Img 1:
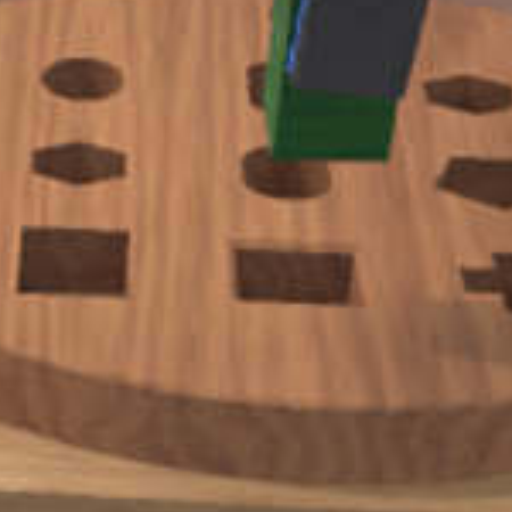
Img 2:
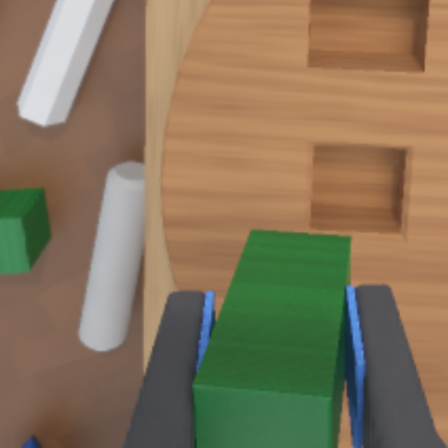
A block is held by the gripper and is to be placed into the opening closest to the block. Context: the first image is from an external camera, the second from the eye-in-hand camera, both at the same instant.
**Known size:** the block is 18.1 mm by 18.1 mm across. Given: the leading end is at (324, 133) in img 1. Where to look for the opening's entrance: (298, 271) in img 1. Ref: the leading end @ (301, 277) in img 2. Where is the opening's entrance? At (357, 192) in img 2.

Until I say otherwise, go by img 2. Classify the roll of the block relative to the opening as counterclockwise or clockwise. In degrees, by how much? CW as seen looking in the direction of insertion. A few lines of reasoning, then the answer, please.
Across its leading end, its midline runs from (251, 273) to (351, 281)
Matched to the opening, that would run from (251, 271) to (350, 283)
So it's rolled about 3° counterclockwise
Answer: counterclockwise, 3°
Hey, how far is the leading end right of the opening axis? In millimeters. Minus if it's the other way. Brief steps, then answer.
Leading end at (301, 277), opening at (357, 192)
Gap along the axis ≈ 30.6 mm
Pushed straight in, it lands at (306, 189)
Its miss has a component of 51.8 px left
Scale that way ≈ 4.48 px/mm
Offset = 51.8 / 4.48 = 11.6 mm
Answer: -11.6
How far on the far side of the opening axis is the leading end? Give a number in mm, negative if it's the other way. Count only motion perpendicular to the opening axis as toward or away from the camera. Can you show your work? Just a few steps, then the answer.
Img 2: leading end at (301, 277), opening at (357, 192)
Img 1: leading end at (324, 133), opening at (298, 271)
Let g be the gap along the axis, d the offset away from img 2's camera, and s the offset to the right in img 2
s ≈ -11.6 mm
In img 2 it looks 13.6 mm out along the axis: 0.49 g + 0.87 d + 0.06 s = 13.6
In img 1 it looks 22.1 mm out along the axis: 0.89 g + 0.08 d + 0.44 s = 22.1
Solving: g = 30.6 mm, d = -0.8 mm
Answer: -0.8
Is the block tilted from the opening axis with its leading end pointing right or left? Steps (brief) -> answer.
Leading end at (301, 277)
30 mm back along its center line: (270, 413)
If it were straight, that would be at (293, 416)
The difference has a component of 22.6 px left
At about 7.22 px/mm, that's 22.6 / 7.22 = 3.1 mm
Its tail end leans asin(3.1 / 30) = 6° that way, so its leading end points right
Answer: right
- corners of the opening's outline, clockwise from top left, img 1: (235, 241), (355, 247), (365, 303), (239, 297)
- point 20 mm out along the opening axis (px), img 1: (312, 163)
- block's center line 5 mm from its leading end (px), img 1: (327, 105)
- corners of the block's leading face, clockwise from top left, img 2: (251, 227), (351, 234), (350, 326), (252, 318)
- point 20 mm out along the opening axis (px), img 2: (362, 245)
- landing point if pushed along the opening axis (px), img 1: (302, 303)
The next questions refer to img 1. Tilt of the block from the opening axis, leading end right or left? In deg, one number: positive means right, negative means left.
-1
